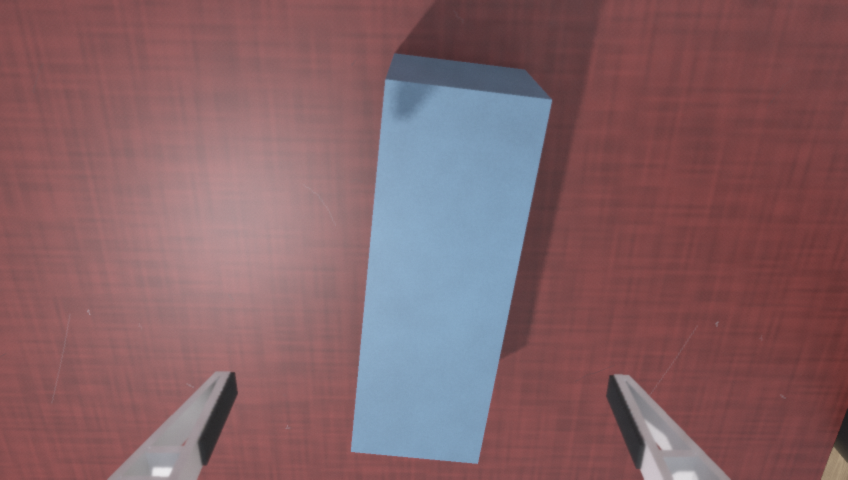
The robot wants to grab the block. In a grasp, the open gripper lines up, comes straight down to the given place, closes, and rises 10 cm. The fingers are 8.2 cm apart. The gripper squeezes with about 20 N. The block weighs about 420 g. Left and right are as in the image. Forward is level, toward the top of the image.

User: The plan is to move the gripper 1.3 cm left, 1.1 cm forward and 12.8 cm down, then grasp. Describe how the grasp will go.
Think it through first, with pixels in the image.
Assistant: Open fingertips: (290, 162) and (494, 164)
Their height above the table: 1.4 cm
Way in: a finger hits the block at (507, 211).
Answer: A finger hits the block on the way in.

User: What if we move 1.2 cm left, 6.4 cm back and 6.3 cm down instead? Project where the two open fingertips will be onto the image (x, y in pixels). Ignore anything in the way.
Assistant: (273, 419) and (503, 421)

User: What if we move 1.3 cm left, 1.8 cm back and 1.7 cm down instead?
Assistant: (211, 397) and (529, 399)

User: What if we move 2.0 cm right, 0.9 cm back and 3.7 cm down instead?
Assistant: (349, 327) and (639, 329)

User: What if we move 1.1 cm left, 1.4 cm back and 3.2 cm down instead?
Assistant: (234, 351) and (529, 353)
